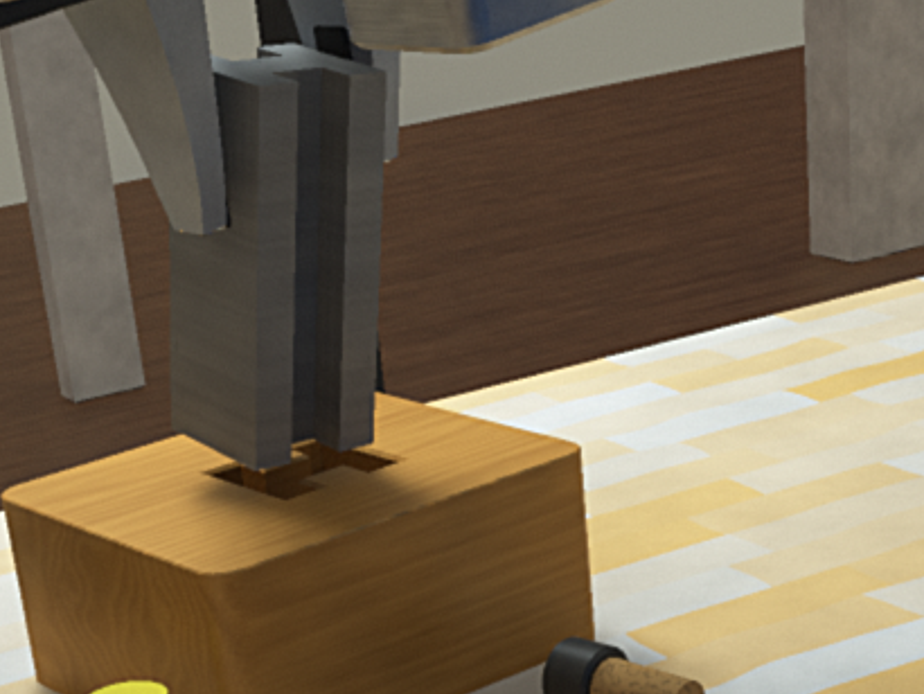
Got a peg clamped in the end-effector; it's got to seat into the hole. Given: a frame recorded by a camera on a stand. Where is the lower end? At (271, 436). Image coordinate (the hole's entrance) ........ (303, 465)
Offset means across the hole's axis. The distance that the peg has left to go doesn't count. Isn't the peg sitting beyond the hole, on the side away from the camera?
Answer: No
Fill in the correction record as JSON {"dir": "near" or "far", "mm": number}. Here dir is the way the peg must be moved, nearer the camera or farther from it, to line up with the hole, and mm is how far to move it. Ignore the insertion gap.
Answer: {"dir": "far", "mm": 4.9}
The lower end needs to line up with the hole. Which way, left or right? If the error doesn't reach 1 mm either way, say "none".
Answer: right
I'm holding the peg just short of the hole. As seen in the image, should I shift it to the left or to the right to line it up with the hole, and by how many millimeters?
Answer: To the right, 6.2 mm
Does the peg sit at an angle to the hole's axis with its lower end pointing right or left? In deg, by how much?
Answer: 8 degrees left
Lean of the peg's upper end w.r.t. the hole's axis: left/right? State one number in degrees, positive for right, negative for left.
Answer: 8
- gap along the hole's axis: 9.2 mm
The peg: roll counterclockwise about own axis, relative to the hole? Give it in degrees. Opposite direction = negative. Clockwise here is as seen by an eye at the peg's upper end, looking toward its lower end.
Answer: 1
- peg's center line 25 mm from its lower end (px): (273, 326)
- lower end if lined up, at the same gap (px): (298, 426)
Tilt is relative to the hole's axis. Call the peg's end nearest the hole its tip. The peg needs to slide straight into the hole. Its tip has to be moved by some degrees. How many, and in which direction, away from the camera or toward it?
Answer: 4 degrees, toward the camera.
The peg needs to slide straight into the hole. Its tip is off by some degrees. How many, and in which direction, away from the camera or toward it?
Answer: 4 degrees, away from the camera.
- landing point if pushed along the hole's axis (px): (277, 475)
